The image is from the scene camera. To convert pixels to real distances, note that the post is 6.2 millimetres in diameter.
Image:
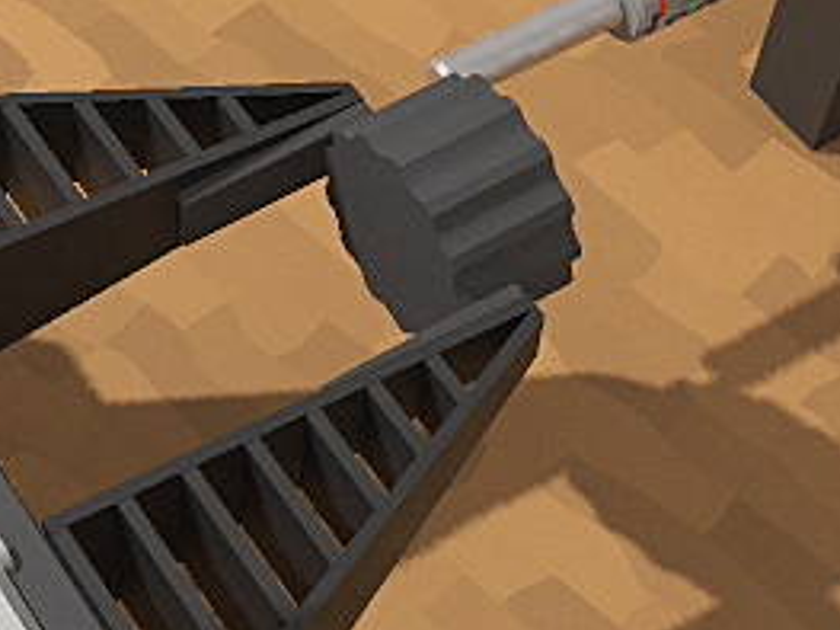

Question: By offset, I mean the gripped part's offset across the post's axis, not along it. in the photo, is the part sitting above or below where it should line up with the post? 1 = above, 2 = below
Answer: 2

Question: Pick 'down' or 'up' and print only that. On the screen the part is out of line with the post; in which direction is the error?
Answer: down

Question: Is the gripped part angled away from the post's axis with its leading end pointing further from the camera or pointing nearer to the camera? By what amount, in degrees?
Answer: nearer, 2 degrees

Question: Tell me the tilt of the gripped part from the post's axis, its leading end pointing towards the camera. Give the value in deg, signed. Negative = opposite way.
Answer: +2

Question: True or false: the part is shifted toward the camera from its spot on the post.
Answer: True

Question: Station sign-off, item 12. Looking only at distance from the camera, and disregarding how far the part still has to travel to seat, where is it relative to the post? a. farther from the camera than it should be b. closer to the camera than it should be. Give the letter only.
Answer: b
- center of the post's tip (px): (437, 85)
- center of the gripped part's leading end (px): (506, 180)
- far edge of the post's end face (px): (430, 89)
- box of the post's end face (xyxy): [426, 67, 449, 102]
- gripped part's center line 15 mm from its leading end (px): (403, 234)
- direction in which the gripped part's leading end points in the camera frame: [0.86, -0.41, 0.32]

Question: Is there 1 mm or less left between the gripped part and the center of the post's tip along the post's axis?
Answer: yes
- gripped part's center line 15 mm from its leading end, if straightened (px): (404, 231)
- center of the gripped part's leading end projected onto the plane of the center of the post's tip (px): (511, 178)
